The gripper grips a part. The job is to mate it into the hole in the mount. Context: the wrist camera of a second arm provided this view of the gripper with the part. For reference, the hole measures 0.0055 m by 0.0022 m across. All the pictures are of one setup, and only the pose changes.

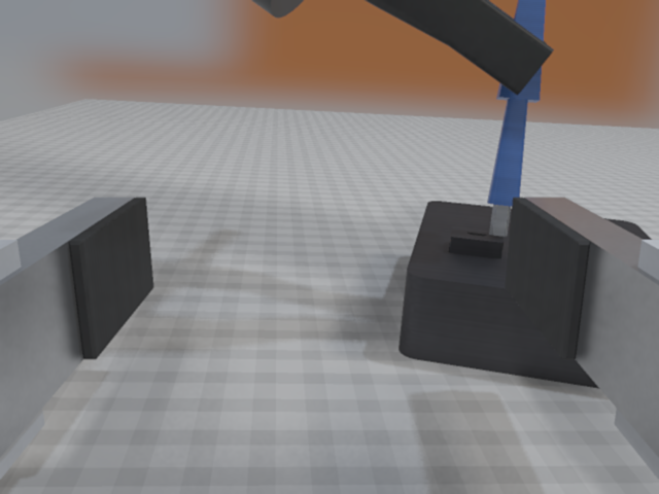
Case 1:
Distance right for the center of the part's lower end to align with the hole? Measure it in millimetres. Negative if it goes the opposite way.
-5.7

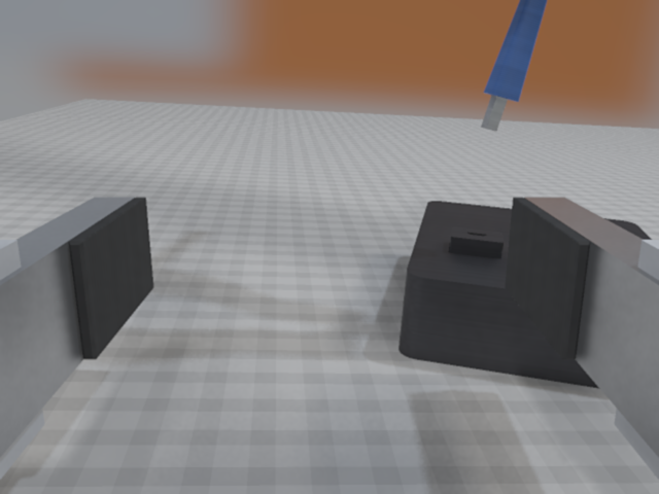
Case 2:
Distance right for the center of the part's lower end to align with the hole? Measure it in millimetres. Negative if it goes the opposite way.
0.4
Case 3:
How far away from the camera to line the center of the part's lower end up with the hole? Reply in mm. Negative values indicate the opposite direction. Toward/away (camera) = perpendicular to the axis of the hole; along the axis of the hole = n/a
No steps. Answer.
1.2

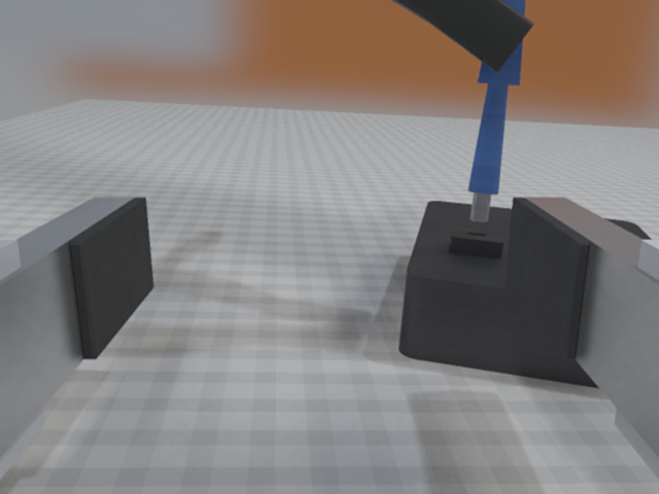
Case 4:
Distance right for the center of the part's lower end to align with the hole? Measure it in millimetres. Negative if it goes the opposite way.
0.0
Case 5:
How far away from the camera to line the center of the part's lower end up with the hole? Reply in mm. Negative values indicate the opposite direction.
0.0

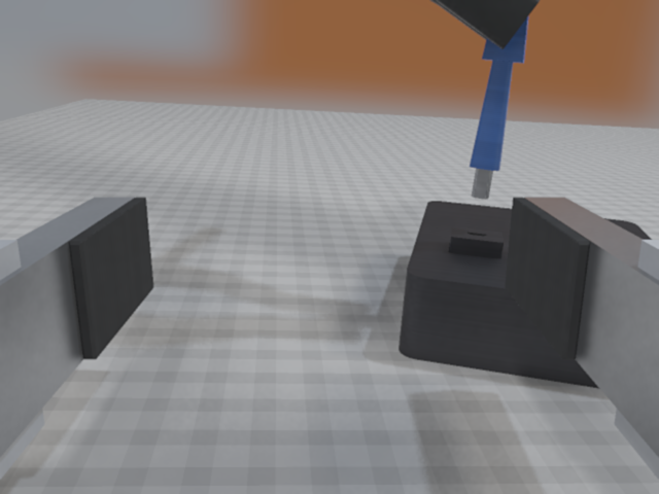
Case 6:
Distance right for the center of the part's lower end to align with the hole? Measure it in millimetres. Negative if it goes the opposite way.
0.7
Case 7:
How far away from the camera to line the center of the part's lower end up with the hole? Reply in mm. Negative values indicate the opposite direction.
-4.0

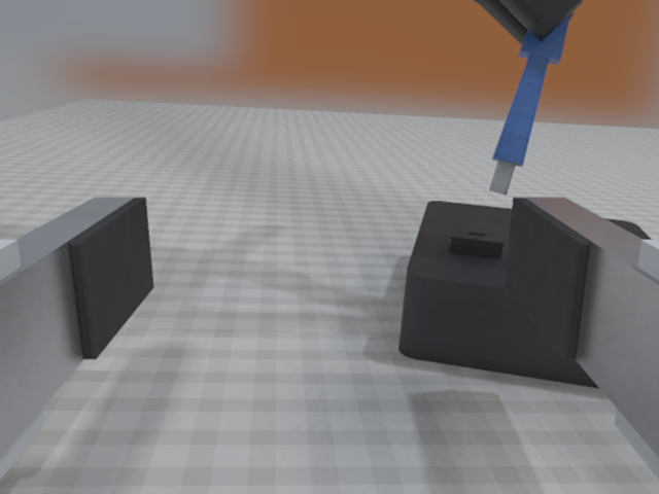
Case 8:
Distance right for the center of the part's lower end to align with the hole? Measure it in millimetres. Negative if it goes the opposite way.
-3.9

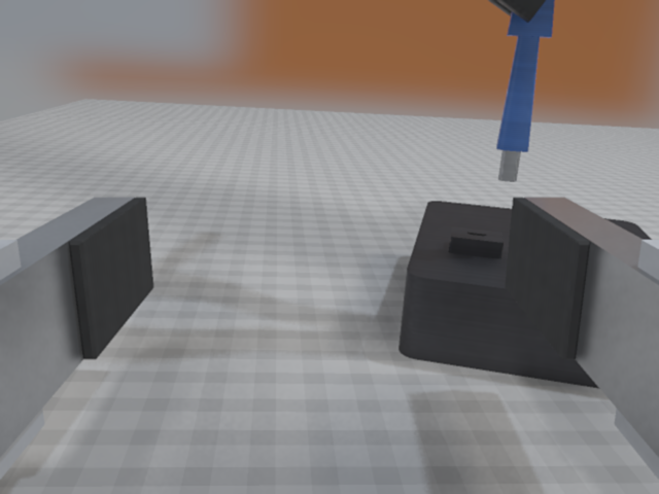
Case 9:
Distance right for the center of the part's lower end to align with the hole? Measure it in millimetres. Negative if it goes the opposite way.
-5.9

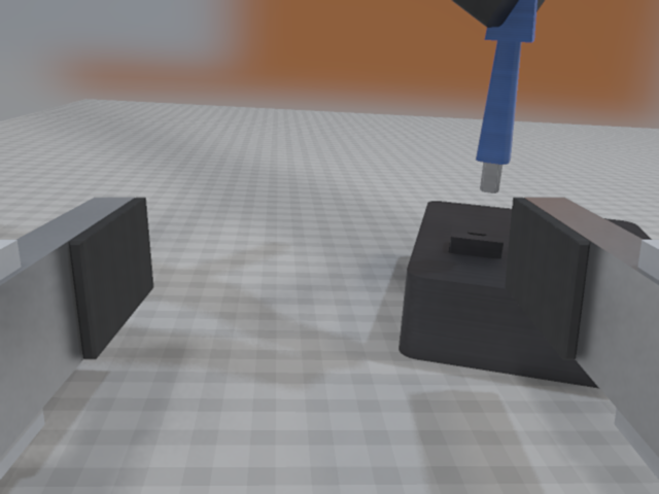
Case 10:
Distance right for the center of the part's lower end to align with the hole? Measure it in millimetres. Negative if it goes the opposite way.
-1.5
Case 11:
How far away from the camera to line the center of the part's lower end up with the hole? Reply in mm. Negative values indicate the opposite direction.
10.4

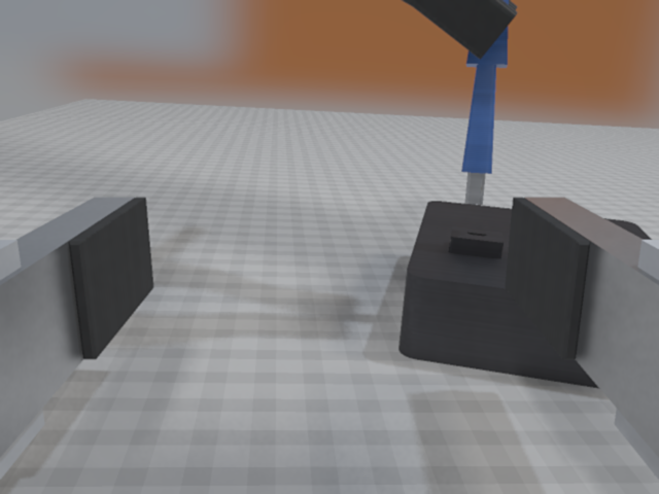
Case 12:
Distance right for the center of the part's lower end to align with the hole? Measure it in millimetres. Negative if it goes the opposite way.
2.0
